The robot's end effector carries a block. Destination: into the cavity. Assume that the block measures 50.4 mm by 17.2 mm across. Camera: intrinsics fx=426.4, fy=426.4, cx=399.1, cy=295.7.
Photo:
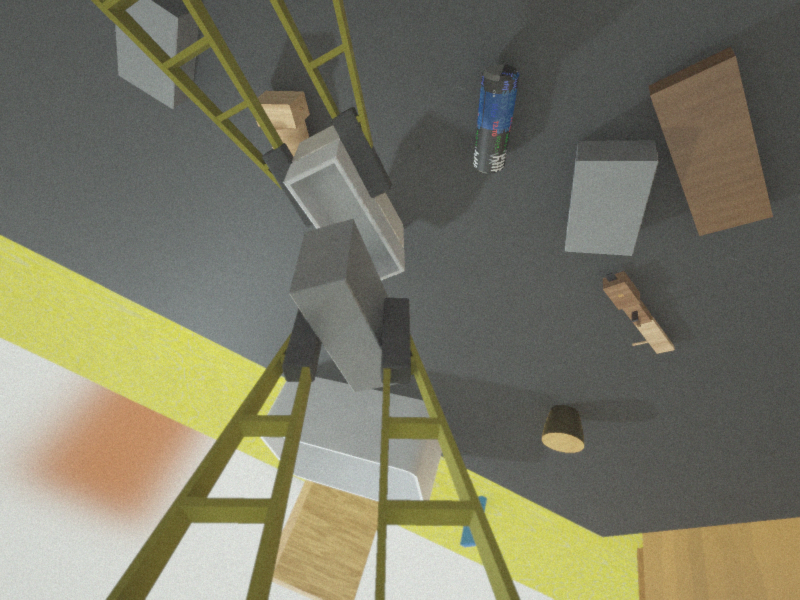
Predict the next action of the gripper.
Turn the block 9° counterclockwise, as seen from its back end. Move the block 0.005 m left and 0.009 m towards the camera. Then push it straight in.

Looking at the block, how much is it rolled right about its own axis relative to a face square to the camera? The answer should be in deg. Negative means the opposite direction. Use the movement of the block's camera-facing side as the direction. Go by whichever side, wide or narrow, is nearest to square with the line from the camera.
-25

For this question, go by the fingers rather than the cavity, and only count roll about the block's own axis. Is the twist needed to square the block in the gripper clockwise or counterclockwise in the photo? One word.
clockwise
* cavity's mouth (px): x=349, y=230
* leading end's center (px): x=356, y=279
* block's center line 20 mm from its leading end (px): x=352, y=319
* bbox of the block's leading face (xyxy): [305, 217, 399, 329]
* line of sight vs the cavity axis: 33°
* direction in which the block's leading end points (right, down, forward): [-0.01, -0.68, 0.73]
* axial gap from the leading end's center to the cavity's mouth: 0.017 m
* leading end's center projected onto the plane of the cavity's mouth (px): x=359, y=252
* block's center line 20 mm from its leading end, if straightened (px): x=353, y=317
